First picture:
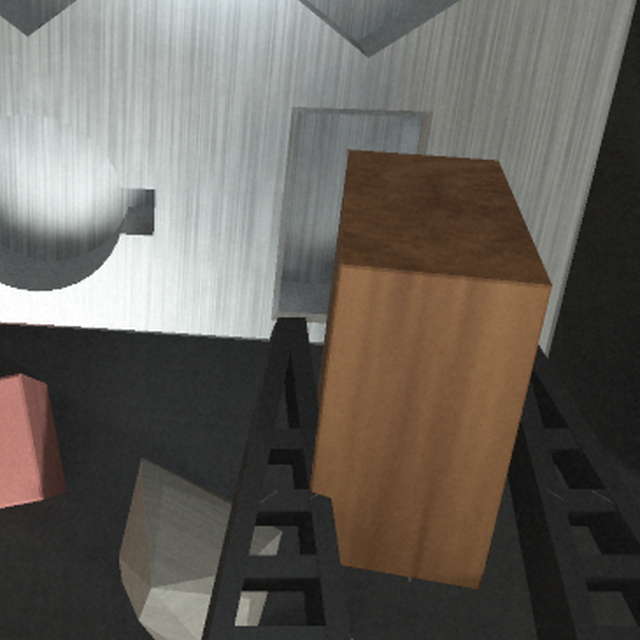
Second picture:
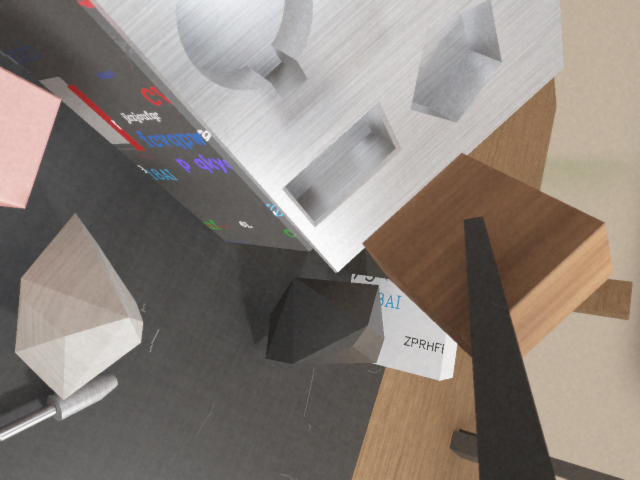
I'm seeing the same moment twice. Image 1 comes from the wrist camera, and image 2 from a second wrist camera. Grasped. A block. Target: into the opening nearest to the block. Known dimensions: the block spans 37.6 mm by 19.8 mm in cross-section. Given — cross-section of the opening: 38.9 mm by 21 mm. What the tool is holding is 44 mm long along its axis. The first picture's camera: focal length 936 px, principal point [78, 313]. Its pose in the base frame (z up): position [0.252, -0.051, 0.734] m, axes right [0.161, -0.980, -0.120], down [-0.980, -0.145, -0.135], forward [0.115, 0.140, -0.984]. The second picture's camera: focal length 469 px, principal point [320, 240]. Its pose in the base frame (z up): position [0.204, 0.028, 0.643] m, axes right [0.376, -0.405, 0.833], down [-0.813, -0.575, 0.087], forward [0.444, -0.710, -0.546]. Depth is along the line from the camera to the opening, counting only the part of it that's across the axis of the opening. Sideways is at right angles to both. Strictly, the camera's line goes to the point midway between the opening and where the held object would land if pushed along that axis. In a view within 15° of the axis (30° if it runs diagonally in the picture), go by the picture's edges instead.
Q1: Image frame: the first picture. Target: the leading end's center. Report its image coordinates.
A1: [401, 278]
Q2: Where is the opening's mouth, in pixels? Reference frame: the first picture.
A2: [346, 222]
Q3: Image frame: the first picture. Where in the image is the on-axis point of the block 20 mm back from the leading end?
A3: [406, 337]
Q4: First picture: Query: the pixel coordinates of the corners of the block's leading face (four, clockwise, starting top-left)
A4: [348, 148], [498, 159], [450, 397], [318, 380]
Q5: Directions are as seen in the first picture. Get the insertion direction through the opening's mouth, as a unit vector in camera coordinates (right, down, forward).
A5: [0.14, -0.43, 0.89]
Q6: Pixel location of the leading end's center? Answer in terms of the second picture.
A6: [423, 218]
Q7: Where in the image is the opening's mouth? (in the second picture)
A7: [345, 168]
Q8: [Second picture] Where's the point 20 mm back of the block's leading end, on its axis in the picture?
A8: [471, 252]
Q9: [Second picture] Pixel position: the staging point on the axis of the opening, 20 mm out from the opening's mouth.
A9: [380, 197]
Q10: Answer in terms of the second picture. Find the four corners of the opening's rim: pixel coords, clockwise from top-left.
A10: [286, 188], [377, 106], [398, 149], [315, 223]
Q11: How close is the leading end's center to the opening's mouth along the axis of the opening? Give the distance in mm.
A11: 34.1 mm
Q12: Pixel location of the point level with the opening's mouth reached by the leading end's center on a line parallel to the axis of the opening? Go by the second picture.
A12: [358, 167]
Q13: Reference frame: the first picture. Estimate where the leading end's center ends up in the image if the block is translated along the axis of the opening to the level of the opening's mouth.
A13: [370, 203]
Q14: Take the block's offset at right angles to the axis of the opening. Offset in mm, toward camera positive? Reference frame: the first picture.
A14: 1.9 mm
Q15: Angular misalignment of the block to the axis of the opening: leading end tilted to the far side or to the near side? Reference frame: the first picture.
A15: far side
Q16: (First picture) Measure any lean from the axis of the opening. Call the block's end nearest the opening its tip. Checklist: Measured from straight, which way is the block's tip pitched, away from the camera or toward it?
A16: The tip is pitched 3° away from the camera.
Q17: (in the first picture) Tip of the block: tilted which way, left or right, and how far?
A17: 7° to the right
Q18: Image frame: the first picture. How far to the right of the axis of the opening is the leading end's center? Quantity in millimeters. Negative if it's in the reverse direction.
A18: 5.0
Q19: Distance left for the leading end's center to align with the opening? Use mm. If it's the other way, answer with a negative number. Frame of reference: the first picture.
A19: 5.0
